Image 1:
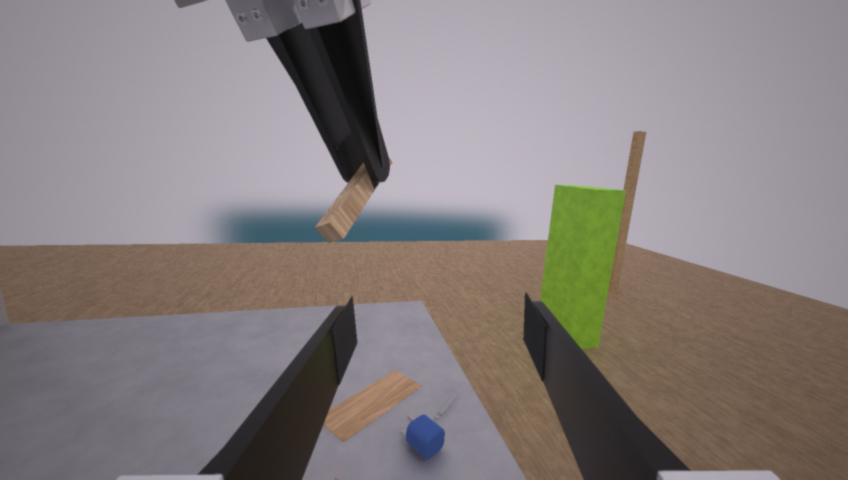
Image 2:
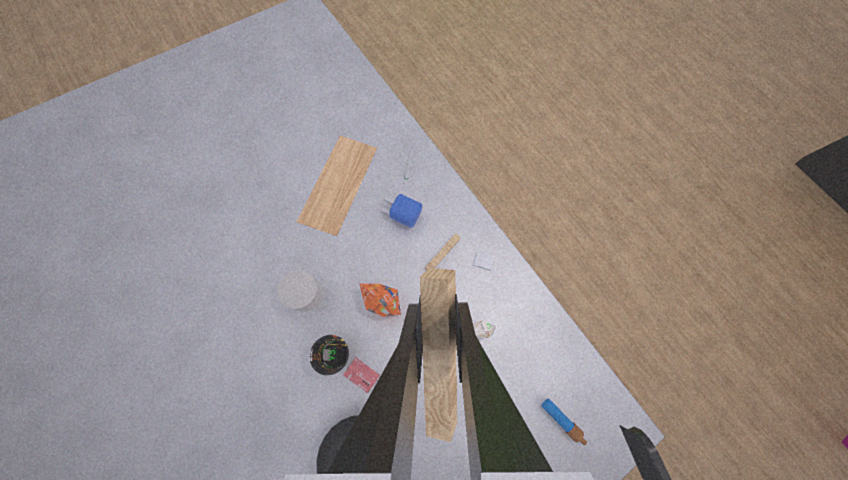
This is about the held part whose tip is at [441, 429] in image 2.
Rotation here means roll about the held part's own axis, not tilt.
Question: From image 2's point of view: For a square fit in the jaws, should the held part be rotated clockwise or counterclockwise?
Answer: Counterclockwise
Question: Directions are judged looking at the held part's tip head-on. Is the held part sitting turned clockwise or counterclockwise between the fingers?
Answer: Counterclockwise
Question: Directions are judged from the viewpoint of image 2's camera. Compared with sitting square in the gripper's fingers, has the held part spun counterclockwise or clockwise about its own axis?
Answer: Clockwise
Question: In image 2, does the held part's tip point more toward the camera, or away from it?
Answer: Away
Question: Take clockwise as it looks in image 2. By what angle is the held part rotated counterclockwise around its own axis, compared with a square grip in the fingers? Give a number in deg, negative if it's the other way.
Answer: -17
